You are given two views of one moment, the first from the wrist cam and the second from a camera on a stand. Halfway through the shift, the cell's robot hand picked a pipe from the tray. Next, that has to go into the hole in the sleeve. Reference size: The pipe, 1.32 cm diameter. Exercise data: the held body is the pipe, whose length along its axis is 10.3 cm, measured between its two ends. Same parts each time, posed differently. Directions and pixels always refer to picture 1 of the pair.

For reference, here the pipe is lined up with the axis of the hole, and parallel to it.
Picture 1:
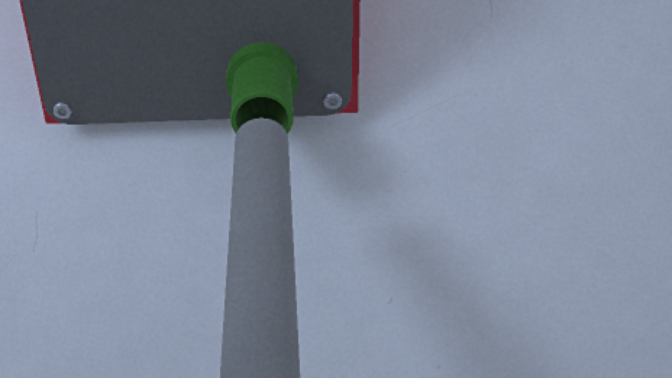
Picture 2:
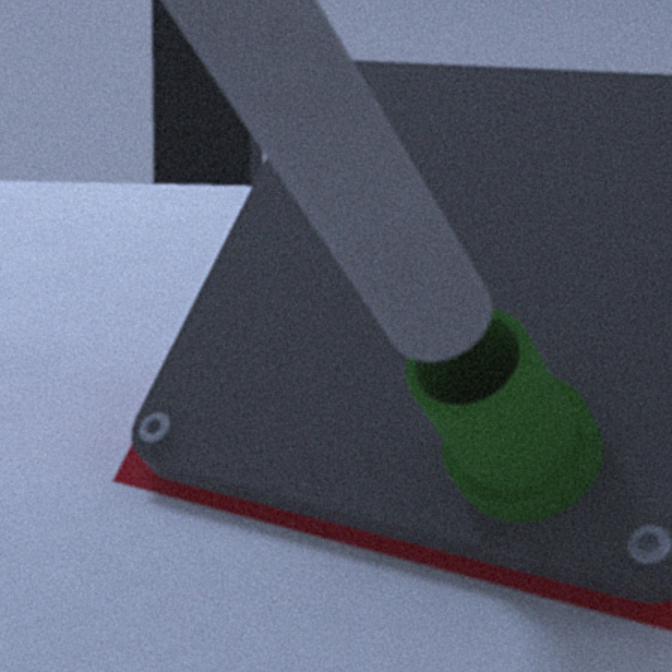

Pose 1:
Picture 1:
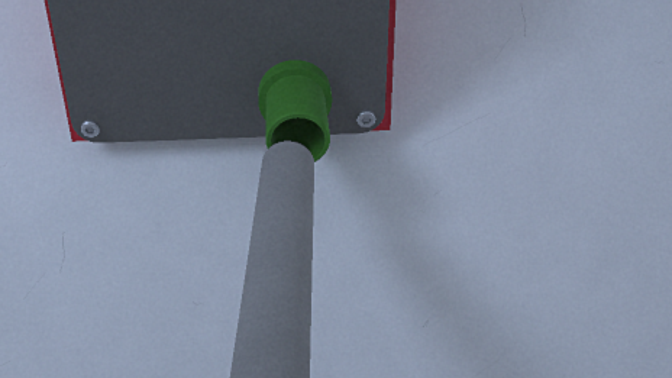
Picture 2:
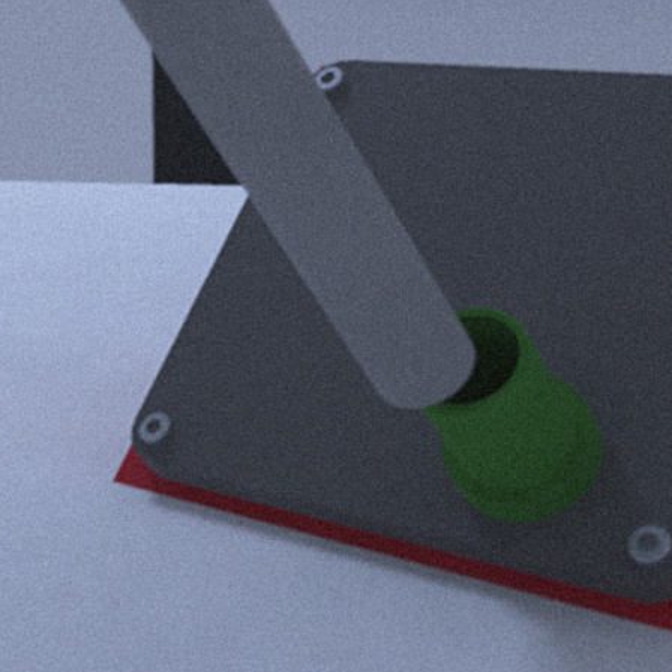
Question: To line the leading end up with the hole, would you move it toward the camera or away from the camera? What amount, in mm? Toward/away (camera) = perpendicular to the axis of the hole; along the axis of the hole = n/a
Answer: 4 mm toward
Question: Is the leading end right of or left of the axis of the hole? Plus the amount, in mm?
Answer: 3 mm left
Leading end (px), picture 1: (288, 164)

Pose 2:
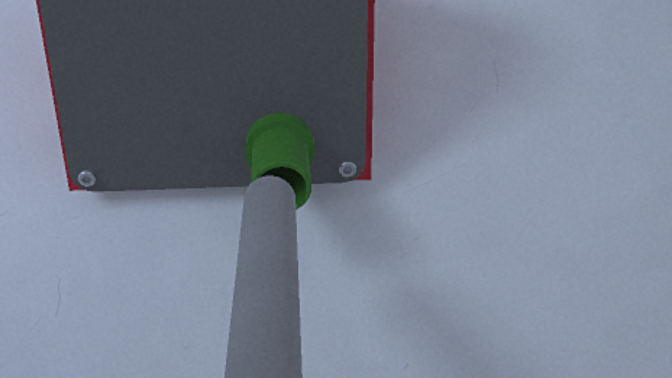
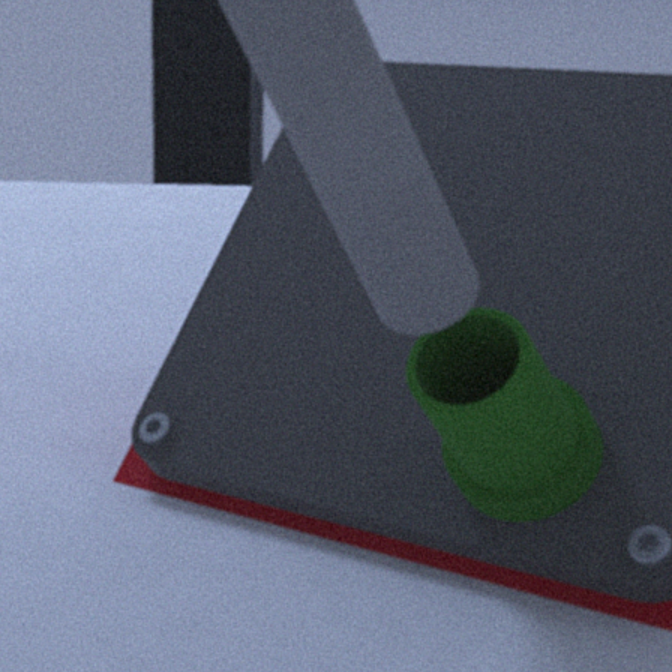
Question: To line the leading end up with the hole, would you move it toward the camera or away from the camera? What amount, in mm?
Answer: 3 mm away
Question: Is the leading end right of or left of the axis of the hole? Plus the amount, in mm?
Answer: 3 mm left
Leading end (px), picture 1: (269, 199)
